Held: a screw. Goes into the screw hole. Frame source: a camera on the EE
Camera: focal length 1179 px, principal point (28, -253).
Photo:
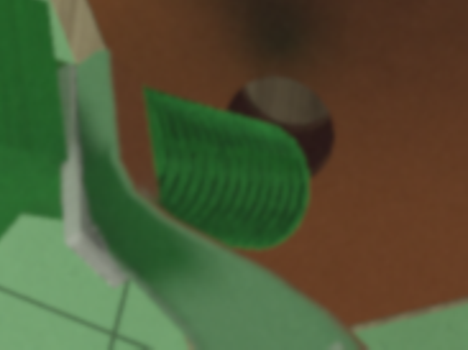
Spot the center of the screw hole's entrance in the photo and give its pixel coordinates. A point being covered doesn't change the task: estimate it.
(278, 131)
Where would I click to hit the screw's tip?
(256, 185)
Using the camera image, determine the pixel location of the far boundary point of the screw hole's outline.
(265, 182)
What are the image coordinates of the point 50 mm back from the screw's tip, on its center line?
(14, 129)
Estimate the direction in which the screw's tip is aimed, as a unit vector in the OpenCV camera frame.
[0.62, 0.37, 0.69]
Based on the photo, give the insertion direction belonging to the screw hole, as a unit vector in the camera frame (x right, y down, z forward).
[0.29, -0.04, 0.96]
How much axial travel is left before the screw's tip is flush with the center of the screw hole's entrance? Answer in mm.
27.3 mm
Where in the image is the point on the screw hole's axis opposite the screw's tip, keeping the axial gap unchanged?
(259, 205)
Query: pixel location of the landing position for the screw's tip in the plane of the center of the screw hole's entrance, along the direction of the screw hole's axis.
(275, 114)
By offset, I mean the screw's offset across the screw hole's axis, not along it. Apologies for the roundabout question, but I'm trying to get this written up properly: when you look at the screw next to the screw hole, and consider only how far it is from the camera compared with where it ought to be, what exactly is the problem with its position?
It's too close to the camera
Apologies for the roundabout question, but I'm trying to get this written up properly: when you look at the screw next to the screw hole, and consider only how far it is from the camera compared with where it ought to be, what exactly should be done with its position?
Move it farther from the camera
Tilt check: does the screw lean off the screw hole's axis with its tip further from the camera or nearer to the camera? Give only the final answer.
Further
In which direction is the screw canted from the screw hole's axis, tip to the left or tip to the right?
Right
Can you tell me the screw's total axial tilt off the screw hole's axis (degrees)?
34°
